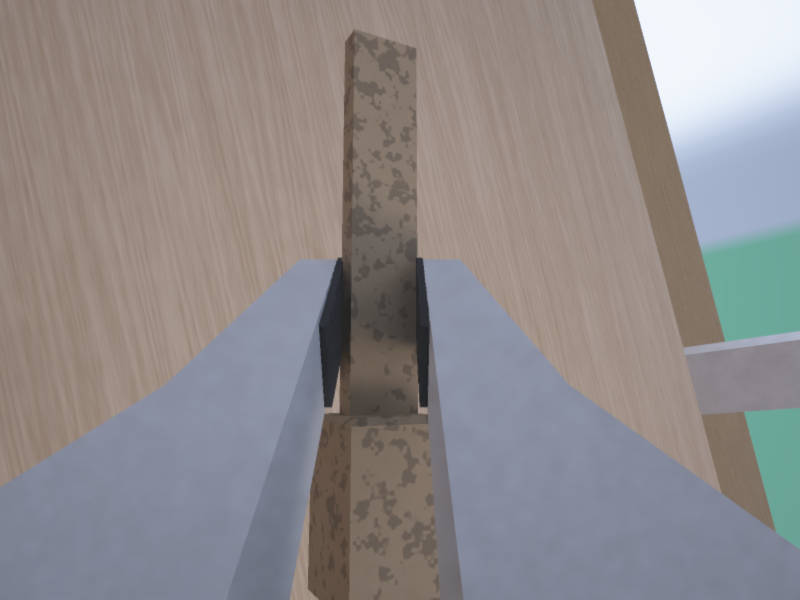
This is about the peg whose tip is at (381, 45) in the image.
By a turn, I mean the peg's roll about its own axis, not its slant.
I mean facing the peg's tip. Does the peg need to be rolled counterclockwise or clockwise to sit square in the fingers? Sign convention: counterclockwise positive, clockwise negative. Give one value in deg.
-28
